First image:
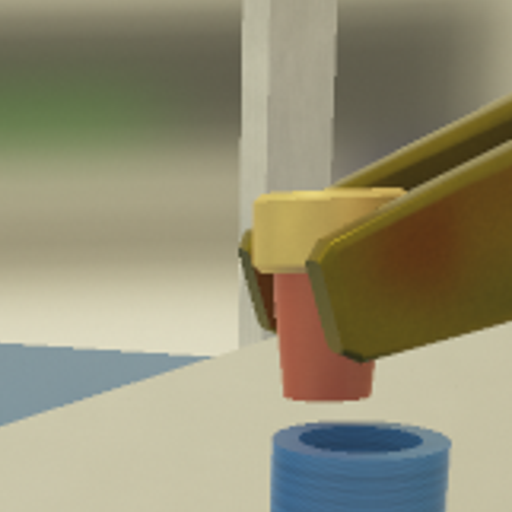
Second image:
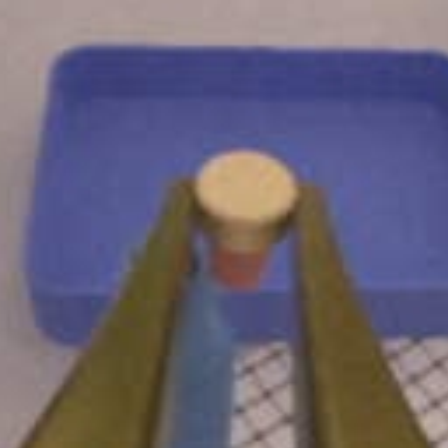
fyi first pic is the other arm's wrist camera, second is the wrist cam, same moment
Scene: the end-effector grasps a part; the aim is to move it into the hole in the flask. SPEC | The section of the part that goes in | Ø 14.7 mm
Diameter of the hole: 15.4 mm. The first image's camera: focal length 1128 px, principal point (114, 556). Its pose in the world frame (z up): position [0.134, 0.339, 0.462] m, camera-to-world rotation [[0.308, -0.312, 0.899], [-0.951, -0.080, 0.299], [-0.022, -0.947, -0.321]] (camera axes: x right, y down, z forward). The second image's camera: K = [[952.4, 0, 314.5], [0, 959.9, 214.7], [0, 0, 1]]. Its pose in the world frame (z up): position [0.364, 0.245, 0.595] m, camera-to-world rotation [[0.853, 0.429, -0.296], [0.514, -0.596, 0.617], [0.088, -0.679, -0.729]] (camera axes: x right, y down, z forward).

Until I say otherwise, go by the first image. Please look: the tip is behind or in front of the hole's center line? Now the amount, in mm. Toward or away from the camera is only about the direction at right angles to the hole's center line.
Behind, 15.5 mm
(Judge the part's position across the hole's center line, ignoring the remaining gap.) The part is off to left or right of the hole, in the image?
Left
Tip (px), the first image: (326, 395)
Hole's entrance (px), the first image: (360, 438)
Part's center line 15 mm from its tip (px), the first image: (328, 285)
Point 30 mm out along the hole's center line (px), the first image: (372, 189)
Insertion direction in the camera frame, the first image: [0.02, 0.95, 0.32]
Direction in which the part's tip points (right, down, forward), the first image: [0.03, 0.96, 0.28]
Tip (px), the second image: (236, 270)
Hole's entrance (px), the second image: (165, 265)
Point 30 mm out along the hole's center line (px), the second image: (161, 169)
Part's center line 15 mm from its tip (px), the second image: (242, 224)
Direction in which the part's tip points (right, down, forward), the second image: [-0.14, 0.68, 0.72]
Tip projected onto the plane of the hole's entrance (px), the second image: (236, 277)
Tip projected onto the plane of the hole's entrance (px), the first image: (326, 413)
